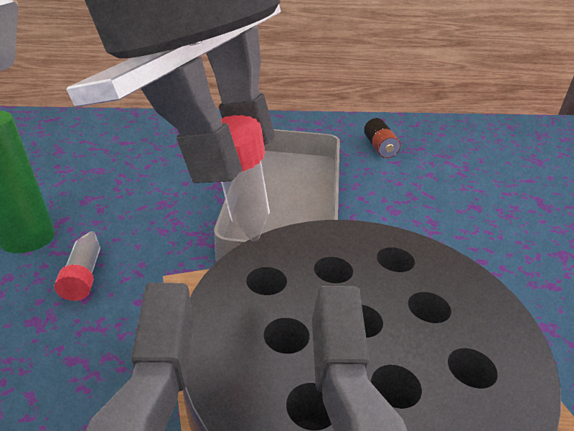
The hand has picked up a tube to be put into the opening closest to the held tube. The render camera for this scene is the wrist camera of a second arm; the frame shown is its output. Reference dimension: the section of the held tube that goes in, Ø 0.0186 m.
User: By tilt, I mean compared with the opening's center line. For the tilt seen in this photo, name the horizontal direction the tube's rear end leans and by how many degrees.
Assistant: Left, 9°

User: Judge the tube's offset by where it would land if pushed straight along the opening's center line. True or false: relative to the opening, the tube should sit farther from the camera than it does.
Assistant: False

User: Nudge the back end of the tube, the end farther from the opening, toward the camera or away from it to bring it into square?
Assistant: Away from it

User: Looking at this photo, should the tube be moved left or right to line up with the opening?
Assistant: It should be moved right.
